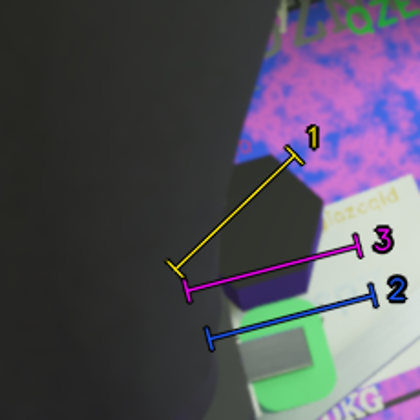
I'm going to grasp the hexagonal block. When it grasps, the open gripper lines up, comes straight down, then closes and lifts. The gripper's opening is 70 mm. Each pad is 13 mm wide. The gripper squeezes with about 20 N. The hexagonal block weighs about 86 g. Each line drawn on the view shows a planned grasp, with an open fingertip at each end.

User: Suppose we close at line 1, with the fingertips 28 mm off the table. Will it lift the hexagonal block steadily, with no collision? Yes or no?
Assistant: Yes
